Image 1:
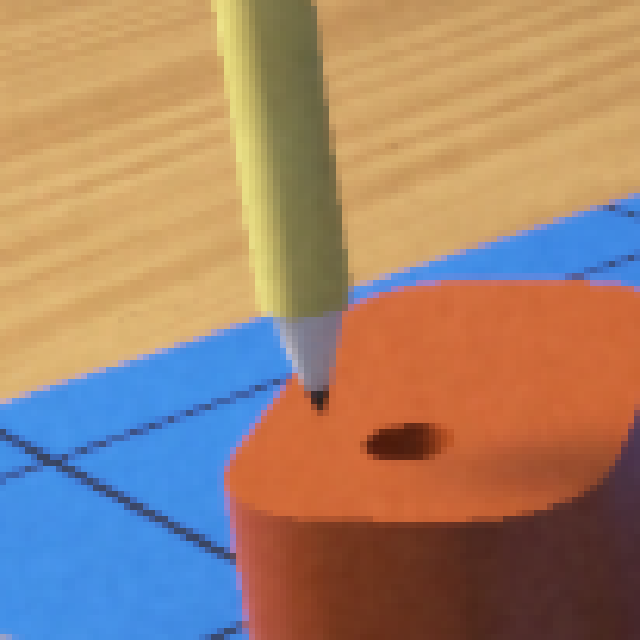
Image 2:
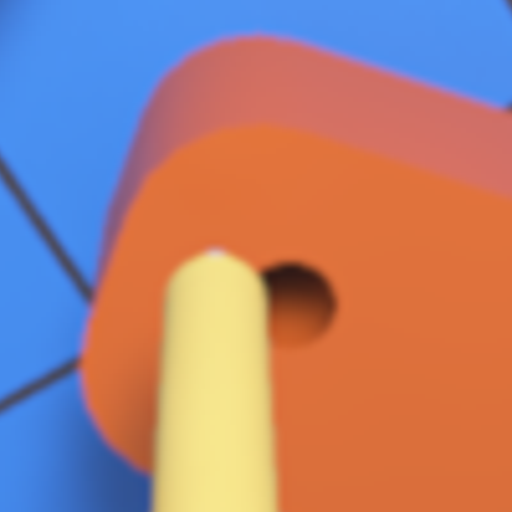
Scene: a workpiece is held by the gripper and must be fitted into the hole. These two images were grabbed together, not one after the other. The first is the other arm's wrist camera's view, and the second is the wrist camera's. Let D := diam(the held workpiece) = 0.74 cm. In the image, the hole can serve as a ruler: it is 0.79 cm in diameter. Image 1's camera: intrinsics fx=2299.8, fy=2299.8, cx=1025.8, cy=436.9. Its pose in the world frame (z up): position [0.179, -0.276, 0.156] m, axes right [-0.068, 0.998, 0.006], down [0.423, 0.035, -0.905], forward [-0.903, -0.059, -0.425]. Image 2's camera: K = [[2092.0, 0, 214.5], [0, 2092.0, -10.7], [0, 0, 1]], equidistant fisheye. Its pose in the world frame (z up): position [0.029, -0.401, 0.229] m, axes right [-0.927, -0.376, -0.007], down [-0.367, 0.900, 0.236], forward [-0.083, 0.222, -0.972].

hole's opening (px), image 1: x=409, y=441
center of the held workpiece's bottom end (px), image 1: x=320, y=412
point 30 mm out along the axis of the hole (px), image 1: x=370, y=113
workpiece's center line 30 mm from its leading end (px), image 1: x=273, y=63
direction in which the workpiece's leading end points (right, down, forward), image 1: [0.00, 0.91, 0.42]
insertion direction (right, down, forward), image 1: [-0.01, 0.91, 0.42]
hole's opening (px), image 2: x=289, y=305
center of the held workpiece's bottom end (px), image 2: x=215, y=253
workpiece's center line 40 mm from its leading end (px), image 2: x=215, y=488
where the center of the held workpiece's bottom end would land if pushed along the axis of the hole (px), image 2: x=215, y=225
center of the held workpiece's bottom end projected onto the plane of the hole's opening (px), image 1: x=330, y=481

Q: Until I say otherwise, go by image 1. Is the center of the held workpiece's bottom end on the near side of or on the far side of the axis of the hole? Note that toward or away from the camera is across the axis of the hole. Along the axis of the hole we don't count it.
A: near side

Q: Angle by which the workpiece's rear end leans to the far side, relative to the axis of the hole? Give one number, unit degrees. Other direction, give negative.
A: 0

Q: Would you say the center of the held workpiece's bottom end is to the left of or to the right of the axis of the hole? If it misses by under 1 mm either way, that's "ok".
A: left

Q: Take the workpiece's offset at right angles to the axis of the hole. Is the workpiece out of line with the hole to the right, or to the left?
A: left
